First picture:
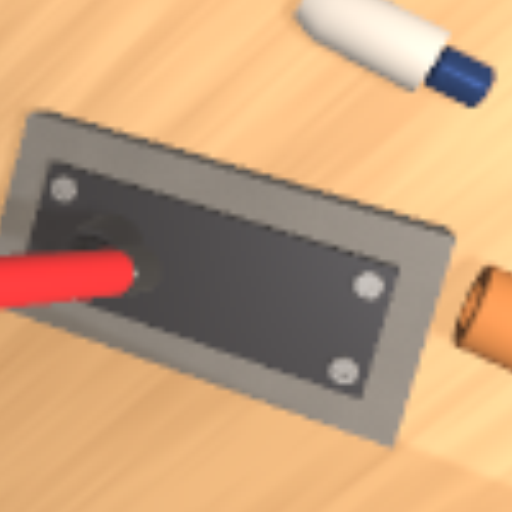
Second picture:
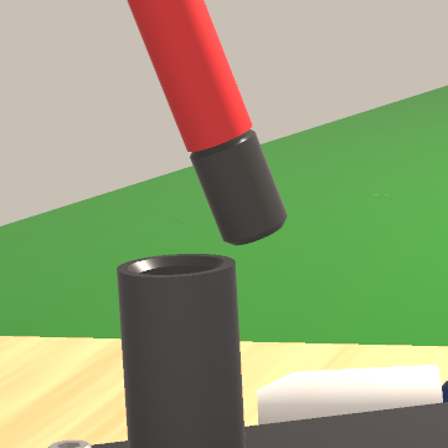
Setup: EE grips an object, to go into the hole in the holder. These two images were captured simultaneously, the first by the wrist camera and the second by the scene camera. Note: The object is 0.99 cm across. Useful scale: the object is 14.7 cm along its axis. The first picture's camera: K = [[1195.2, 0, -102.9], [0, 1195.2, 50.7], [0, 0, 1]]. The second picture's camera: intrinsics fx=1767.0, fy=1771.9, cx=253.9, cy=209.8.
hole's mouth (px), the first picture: (88, 264)
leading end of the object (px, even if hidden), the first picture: (144, 269)
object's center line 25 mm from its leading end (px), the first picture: (89, 274)
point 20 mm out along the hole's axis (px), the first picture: (69, 279)
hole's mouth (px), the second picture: (176, 265)
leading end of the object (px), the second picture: (257, 233)
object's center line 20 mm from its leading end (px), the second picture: (206, 103)
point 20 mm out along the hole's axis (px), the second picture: (167, 120)
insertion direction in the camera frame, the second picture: [0.05, 0.99, 0.16]
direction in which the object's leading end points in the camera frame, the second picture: [0.36, 0.91, 0.21]
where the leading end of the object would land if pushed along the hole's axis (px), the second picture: (258, 252)
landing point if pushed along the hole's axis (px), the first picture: (145, 267)
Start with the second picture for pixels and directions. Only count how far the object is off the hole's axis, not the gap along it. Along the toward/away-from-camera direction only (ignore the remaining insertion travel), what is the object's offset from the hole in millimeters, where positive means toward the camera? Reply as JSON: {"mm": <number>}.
{"mm": -6}
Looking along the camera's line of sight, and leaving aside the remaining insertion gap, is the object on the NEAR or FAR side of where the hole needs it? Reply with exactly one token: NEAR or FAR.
FAR
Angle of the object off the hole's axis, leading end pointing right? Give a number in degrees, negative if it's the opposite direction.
18
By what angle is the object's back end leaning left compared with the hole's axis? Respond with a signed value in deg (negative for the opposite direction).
18
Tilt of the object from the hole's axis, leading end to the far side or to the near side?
far side
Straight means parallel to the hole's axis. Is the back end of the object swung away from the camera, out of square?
No
